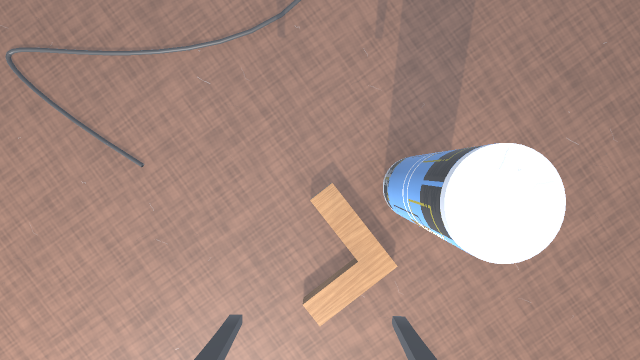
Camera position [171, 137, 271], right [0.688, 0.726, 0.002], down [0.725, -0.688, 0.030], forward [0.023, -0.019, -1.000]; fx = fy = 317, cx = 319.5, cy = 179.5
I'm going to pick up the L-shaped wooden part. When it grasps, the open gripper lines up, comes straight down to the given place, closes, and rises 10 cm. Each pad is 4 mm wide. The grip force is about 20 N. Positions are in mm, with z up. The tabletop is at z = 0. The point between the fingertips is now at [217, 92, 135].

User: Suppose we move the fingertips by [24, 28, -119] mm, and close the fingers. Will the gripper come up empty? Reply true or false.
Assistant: true

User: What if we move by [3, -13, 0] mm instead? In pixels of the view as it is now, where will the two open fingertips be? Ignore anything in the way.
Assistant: [224, 343] and [373, 345]

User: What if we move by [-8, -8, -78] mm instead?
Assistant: [253, 265] and [349, 266]

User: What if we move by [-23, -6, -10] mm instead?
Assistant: [204, 281] and [344, 282]

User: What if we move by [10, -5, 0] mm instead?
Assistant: [250, 343] and [399, 344]
